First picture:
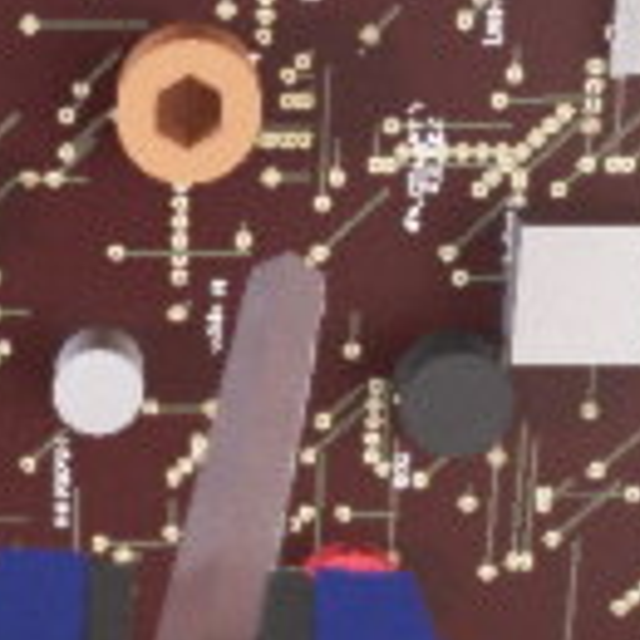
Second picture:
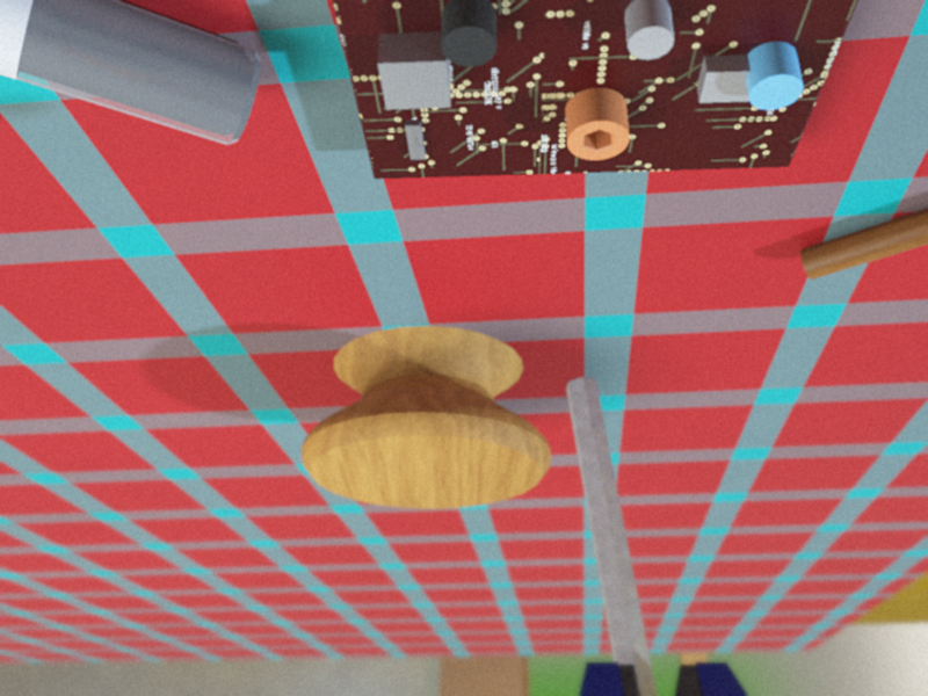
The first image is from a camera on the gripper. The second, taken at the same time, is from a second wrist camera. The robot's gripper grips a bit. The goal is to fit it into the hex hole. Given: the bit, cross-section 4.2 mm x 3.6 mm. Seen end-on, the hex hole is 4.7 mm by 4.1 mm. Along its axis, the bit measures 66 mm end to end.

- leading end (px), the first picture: (286, 290)
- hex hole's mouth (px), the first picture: (188, 112)
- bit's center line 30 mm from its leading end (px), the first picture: (232, 539)
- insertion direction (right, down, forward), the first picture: [0.12, -0.42, 0.90]
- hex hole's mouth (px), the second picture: (598, 141)
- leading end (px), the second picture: (580, 383)
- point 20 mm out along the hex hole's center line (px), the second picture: (606, 259)
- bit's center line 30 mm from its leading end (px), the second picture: (624, 621)
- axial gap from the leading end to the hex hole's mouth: 0.038 m
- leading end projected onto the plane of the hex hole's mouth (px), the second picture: (567, 140)
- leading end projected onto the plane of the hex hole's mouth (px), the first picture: (261, 117)

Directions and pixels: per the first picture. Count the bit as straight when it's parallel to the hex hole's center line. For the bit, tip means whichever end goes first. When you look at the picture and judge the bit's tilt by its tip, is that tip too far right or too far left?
The tip is too far right.

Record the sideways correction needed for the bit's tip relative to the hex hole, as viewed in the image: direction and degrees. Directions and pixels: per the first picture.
Left, 6°

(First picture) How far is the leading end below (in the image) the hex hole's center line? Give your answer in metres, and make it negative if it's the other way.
0.000

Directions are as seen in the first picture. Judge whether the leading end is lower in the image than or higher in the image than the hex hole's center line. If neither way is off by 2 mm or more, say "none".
none

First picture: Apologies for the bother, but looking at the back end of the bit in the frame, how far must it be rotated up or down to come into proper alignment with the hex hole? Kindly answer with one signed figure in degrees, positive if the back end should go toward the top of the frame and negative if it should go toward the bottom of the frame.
+3°

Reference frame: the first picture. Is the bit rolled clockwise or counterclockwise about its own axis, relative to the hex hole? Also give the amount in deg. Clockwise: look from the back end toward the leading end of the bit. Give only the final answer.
clockwise, 3 degrees

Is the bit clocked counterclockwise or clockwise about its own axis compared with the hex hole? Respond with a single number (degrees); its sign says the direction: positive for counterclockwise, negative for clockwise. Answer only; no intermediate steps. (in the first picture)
-3
